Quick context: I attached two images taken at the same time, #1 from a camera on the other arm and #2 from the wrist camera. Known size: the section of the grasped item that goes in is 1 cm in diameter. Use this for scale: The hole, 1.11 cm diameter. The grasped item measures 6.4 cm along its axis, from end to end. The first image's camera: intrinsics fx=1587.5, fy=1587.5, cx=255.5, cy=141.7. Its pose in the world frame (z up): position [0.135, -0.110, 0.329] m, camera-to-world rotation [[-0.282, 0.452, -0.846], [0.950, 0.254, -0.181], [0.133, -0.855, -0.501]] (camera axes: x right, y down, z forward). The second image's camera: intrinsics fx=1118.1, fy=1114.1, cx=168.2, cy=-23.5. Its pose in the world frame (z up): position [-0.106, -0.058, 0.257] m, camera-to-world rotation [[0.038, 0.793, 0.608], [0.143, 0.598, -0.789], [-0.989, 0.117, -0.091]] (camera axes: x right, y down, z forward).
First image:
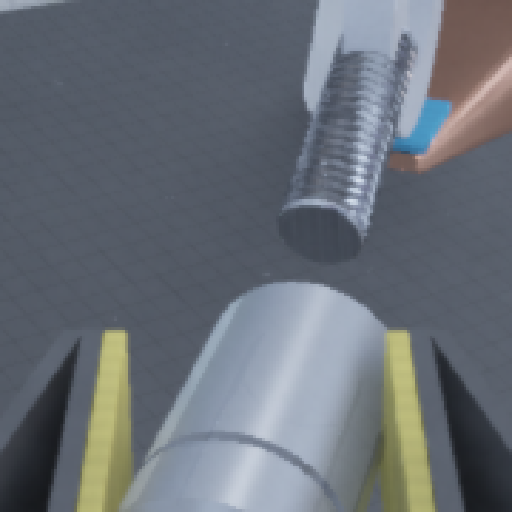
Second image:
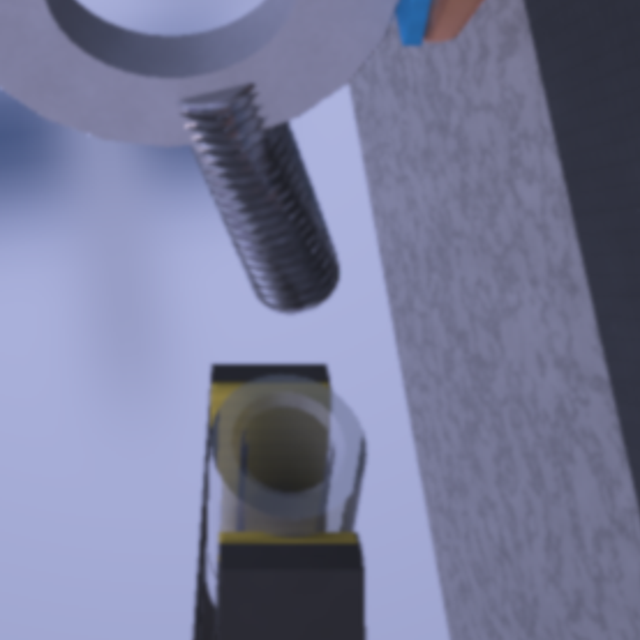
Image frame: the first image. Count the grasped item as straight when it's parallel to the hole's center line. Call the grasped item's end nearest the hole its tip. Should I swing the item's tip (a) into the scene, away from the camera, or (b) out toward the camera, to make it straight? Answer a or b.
b
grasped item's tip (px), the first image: (319,234)
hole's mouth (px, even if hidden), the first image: (306,368)
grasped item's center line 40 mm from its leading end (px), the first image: (393,3)
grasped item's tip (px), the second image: (297,277)
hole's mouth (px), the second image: (288,442)
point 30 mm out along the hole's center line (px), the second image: (305,278)
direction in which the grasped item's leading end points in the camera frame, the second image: [0.31, 0.76, 0.57]
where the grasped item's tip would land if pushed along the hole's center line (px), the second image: (284,409)
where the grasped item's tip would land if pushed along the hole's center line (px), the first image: (260,360)
